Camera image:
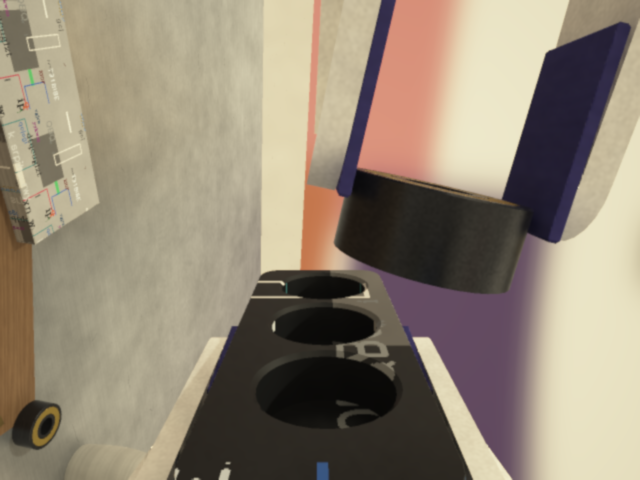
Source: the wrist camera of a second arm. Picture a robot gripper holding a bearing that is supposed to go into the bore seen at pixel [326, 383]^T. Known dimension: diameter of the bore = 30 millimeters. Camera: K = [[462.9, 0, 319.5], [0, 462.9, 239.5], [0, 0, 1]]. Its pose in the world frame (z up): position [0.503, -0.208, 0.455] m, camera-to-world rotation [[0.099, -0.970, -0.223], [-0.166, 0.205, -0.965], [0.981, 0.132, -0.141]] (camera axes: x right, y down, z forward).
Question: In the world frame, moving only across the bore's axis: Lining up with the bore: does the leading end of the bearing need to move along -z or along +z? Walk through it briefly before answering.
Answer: Move right ≈ -17.0 mm, along [0.10, -0.06, 0.99]
Move farther from the camera ≈ 12.5 mm, along [-0.01, -1.00, -0.06]
z: -17.0 × 0.99 + 12.5 × -0.06 = -17.6 mm
Answer: -z

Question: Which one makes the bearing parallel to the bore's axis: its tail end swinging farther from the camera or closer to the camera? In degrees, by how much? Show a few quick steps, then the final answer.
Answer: Leading end at (418, 261)
10 mm back along its center line: (434, 204)
If it were straight, that would be at (421, 202)
The difference has a component of 0.3 px farther from the camera
At about 1.06 px/mm, that's 0.3 / 1.06 = 0.3 mm
Its tail end leans asin(0.3 / 10) = 2° that way, so its leading end points closer to the camera
Answer: Closer, 2°

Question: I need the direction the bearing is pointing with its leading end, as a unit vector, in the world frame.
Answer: [-0.99, 0.04, -0.11]

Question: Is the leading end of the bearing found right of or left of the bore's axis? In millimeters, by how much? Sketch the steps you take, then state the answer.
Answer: Leading end at (418, 261), bore at (326, 383)
Gap along the axis ≈ 30.7 mm
Pushed straight in, it lands at (411, 422)
Its miss has a component of 85.7 px right
Scale that way ≈ 5.06 px/mm
Offset = 85.7 / 5.06 = 16.9 mm
Answer: Right, 16.9 mm

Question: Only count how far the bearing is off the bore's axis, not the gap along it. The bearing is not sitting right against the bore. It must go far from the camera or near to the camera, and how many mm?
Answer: Far from the camera, by 12.5 mm.

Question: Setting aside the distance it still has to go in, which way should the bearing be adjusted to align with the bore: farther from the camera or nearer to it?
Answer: Farther

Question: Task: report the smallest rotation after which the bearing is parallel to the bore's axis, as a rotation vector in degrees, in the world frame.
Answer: [0, 12, 2]
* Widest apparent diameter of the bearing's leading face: 182 px
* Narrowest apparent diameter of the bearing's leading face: 34 px
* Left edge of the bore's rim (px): (257, 379)
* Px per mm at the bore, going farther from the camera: 2.4
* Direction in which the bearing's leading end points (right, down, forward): [-0.22, 0.96, 0.20]
